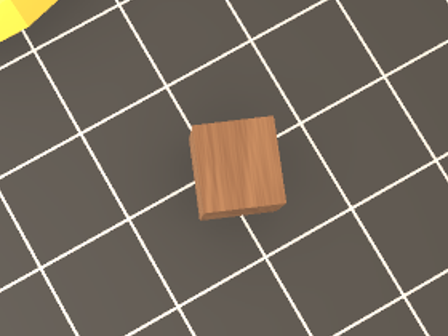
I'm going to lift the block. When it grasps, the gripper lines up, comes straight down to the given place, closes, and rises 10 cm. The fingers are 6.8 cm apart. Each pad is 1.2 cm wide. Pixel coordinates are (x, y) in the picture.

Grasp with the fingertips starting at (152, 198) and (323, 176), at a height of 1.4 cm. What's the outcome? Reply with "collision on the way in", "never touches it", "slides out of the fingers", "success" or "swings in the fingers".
success
